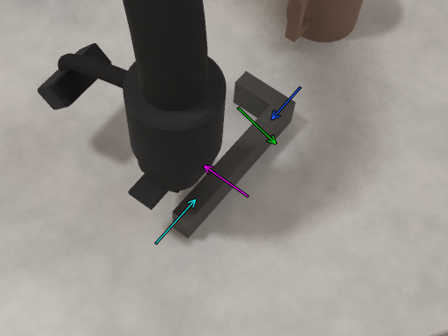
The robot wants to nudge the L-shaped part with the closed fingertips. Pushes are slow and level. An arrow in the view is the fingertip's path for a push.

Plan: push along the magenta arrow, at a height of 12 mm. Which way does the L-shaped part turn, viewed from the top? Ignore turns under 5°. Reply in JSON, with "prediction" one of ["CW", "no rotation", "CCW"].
{"prediction": "CW"}
